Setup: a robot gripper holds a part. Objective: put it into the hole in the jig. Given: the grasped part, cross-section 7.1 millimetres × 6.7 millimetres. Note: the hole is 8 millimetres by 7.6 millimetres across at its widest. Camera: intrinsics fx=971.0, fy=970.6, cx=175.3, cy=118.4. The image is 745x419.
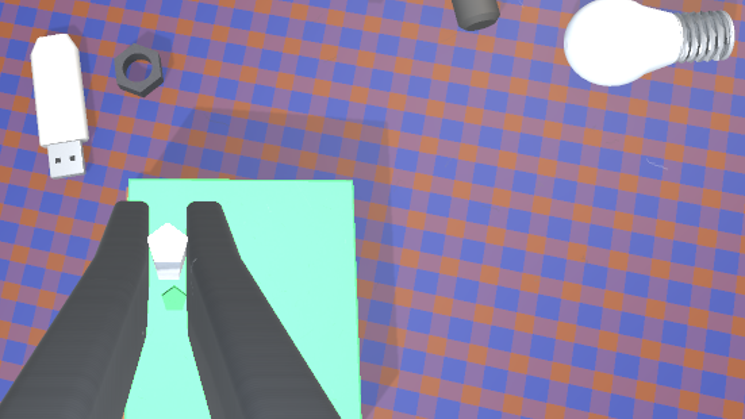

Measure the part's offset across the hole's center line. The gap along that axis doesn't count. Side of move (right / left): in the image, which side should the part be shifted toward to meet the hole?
Right
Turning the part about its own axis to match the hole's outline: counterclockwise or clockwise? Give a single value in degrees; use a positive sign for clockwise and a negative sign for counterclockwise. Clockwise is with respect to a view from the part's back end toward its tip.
0
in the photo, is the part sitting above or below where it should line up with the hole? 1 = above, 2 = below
1
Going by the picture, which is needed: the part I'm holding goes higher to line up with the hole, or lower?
lower
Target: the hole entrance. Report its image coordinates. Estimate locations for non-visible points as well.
(174, 299)
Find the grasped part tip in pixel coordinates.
(168, 265)
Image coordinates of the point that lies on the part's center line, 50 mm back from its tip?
(167, 244)
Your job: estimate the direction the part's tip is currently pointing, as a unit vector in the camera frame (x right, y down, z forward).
[0.00, 0.22, 0.98]
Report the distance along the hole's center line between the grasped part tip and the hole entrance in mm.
Hard to tell from nearly end-on: about 65 to 96 mm. A look from the side would settle it.
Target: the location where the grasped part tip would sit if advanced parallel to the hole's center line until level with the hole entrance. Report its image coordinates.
(169, 286)
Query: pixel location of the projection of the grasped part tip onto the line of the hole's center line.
(175, 283)
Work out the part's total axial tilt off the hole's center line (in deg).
0°
